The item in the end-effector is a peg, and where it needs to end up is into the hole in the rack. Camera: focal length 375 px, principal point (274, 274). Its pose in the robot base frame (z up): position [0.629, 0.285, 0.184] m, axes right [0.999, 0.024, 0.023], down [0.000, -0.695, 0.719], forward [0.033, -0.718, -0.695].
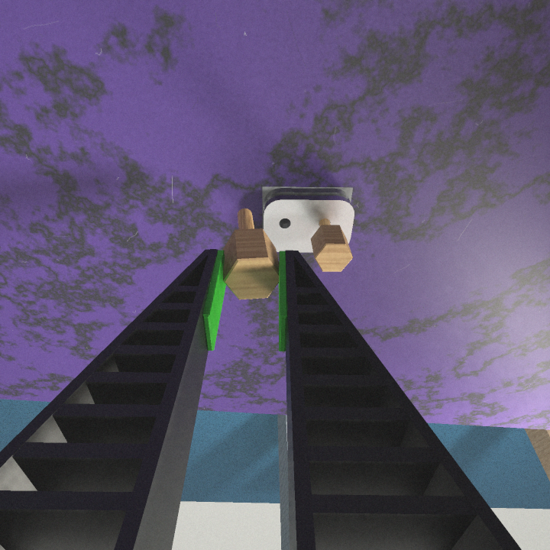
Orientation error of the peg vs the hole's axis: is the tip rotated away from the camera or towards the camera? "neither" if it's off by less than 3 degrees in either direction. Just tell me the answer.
neither

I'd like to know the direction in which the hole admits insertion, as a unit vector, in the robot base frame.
[0.00, -0.15, -0.99]

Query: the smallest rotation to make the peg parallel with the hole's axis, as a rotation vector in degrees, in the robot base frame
[0, -6, 1]

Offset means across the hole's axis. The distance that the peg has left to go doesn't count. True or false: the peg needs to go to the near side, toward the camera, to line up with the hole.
False

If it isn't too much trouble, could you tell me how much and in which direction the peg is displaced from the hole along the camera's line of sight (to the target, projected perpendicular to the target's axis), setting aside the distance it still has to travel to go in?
30 mm toward the camera

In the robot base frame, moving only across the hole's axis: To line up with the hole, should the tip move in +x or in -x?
+x

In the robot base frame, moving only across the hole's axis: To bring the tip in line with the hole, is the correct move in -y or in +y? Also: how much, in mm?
29 mm -y

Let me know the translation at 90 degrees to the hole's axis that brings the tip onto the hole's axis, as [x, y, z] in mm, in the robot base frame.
[19.4, -28.7, 4.4]
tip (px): (244, 214)
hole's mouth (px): (284, 223)
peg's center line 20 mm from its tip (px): (248, 241)
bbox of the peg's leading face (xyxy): [237, 208, 252, 221]
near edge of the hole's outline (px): (285, 218)
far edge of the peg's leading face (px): (245, 221)
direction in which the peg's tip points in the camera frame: [-0.13, -0.61, 0.79]
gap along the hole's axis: 45 mm
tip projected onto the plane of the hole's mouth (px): (248, 171)
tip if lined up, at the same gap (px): (289, 272)
